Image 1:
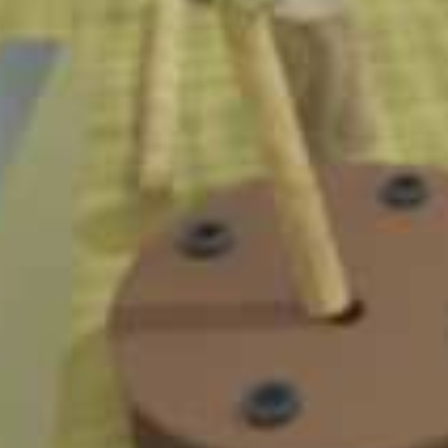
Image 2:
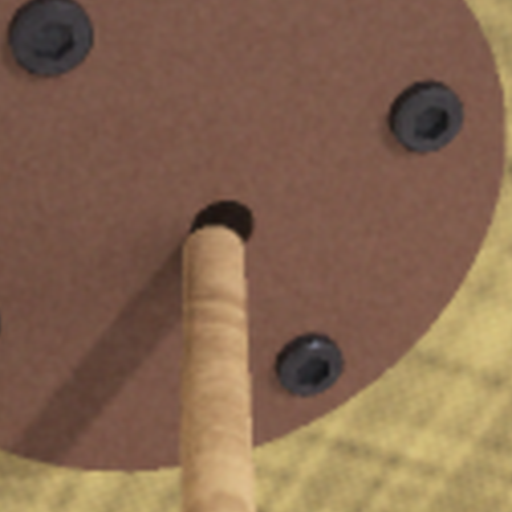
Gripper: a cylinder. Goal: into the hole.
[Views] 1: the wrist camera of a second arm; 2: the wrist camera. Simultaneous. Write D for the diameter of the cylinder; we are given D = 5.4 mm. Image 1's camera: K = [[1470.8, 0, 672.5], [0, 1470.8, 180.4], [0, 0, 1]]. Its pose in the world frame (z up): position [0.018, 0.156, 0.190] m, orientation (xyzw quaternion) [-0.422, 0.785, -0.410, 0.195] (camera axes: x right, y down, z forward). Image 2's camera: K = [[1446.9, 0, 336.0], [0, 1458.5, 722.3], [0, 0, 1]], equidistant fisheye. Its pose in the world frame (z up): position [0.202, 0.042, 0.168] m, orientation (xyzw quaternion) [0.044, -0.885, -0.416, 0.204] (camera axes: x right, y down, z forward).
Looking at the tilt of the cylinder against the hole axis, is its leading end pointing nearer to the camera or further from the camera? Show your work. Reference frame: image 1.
If it were straight, the cylinder would be seen about 50° from end-on
It's seen about 62° from end-on
Its tail end leans 62 - 50 = 12° further from the camera, so its leading end points nearer to the camera
Answer: Nearer
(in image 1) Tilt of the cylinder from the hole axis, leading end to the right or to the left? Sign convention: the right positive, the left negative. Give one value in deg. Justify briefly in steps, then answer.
Leading end at [329, 308]
30 mm back along its center line: [265, 97]
If it were straight, that would be at [304, 115]
The difference has a component of 37.1 px to the left
At about 8.66 px/mm, that's 37.1 / 8.66 = 4.3 mm
Its tail end leans asin(4.3 / 30) = 8° that way, so its leading end points to the right
Answer: 8
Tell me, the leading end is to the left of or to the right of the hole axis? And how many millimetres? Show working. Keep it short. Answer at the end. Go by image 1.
Leading end at [329, 308], hole at [343, 311]
Gap along the axis ≈ 0.7 mm
Pushed straight in, it lands at [329, 312]
Its miss has a component of 13.9 px to the left
Scale that way ≈ 7.91 px/mm
Offset = 13.9 / 7.91 = 1.8 mm
Answer: 1.8 mm left
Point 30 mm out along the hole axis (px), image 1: [320, 119]
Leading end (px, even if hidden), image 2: [213, 247]
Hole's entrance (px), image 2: [222, 228]
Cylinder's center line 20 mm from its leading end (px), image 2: [215, 389]
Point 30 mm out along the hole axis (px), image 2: [330, 439]
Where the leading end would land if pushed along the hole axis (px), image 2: [211, 243]
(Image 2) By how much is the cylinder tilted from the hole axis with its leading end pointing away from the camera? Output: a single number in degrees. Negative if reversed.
5
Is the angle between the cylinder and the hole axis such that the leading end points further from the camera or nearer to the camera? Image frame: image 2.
Further
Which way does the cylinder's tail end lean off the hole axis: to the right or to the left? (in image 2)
Left
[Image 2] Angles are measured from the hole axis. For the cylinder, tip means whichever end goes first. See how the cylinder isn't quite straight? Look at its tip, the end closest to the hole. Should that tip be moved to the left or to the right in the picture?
Left
